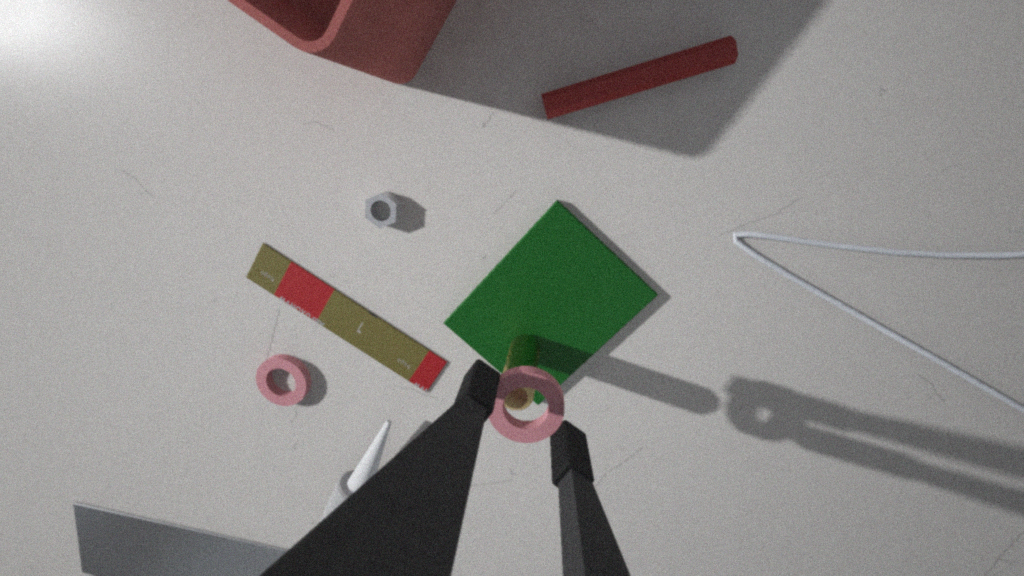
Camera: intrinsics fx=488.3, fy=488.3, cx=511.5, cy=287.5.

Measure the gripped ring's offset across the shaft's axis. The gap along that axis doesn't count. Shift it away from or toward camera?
Away

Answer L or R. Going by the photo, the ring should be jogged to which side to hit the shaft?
L

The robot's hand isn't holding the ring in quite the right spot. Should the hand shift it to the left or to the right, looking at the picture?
It should shift it to the left.
